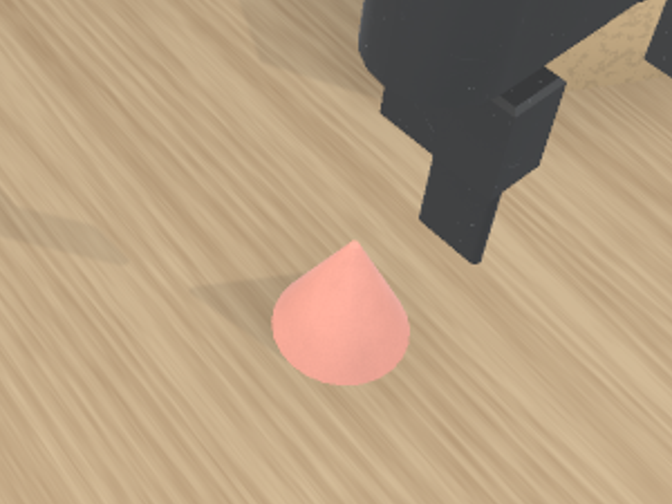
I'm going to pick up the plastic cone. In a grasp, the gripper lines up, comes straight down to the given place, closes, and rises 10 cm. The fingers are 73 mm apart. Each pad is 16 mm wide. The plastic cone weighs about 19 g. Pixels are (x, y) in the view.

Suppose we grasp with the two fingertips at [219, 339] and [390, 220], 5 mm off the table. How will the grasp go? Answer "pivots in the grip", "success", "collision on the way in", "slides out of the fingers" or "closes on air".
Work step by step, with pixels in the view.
Way in: clear.
The fingers overlap it by 20 mm from their tips.
They meet a corner or a slope.
That's too steep for friction to hold.
Answer: slides out of the fingers
